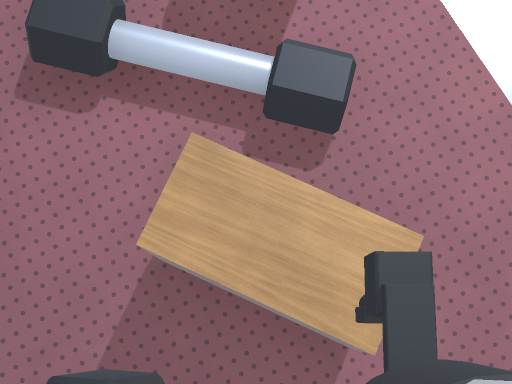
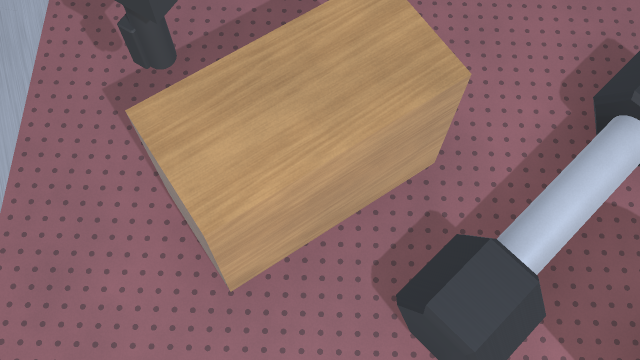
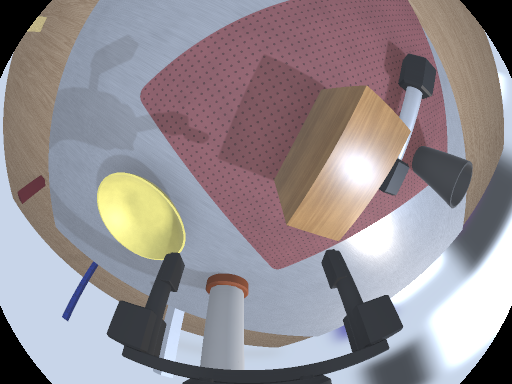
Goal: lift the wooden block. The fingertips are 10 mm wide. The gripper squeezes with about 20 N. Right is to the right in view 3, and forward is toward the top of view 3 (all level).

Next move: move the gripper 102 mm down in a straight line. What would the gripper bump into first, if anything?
The wooden block
